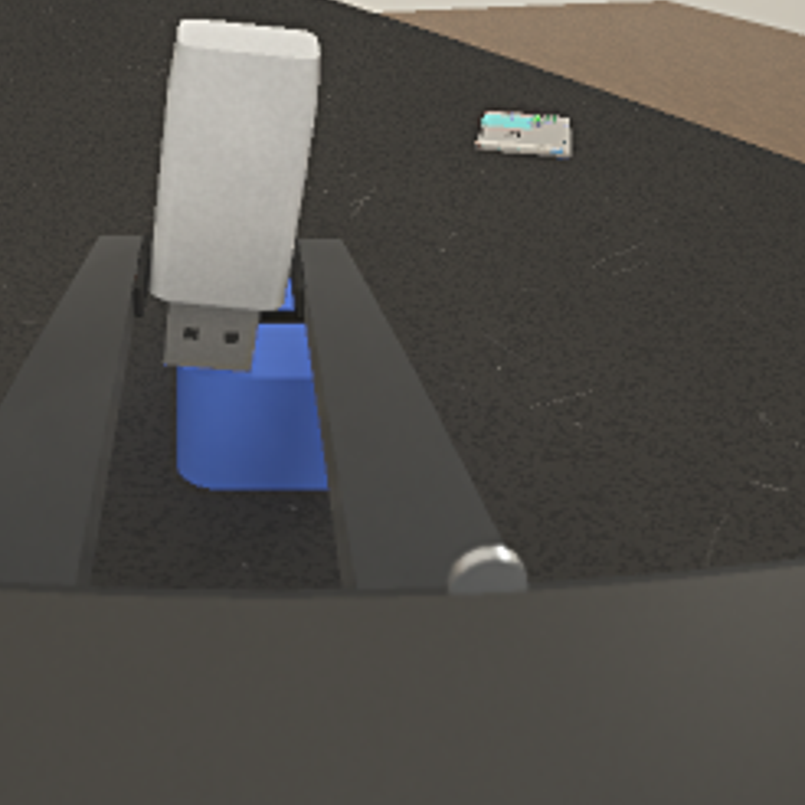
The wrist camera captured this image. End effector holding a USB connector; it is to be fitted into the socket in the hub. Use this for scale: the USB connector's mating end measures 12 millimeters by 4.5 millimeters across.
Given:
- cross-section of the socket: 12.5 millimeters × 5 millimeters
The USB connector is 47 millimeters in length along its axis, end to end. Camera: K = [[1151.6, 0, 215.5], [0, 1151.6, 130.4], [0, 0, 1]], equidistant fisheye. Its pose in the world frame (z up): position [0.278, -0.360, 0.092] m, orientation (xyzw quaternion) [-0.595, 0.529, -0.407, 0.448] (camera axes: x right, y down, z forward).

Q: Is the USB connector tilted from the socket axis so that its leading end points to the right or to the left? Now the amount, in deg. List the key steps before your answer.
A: Leading end at (207, 359)
30 mm back along its center line: (232, 165)
If it were straight, that would be at (209, 148)
The difference has a component of 24.8 px to the right
At about 7.99 px/mm, that's 24.8 / 7.99 = 3.1 mm
Its back end leans asin(3.1 / 30) = 6° that way, so its leading end points to the left
Answer: left, 6°
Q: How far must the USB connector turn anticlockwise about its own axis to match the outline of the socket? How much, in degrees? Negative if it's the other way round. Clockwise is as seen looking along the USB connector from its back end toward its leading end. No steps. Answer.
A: 1
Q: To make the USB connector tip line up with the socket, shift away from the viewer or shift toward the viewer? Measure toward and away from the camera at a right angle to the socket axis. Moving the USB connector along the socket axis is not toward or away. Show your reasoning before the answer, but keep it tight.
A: Leading end at (207, 359), socket at (282, 316)
Gap along the axis ≈ 2.8 mm
Pushed straight in, it lands at (207, 377)
Its miss has a component of 62.6 px toward the viewer
Scale that way ≈ 3.01 px/mm
Offset = 62.6 / 3.01 = 20.8 mm
Answer: away
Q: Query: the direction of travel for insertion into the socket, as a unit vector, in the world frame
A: [0.00, 0.00, -1.00]
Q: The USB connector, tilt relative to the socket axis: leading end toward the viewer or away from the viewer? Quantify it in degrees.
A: away, 10°
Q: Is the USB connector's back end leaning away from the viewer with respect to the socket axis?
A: no
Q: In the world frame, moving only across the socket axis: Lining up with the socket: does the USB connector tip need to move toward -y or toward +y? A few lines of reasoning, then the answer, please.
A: Move to the right ≈ 10.7 mm, along [0.08, -1.00, 0.00]
Move away from the viewer ≈ 20.8 mm, along [1.00, 0.08, 0.00]
y: 10.7 × -1.0 + 20.8 × 0.08 = -9.0 mm
Answer: -y
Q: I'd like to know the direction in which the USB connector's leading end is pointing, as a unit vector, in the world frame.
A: [0.16, 0.12, -0.98]
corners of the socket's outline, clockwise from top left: (241, 309), (321, 309), (324, 323), (242, 323)
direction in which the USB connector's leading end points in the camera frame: [-0.11, 0.90, 0.43]
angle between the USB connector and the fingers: 80°
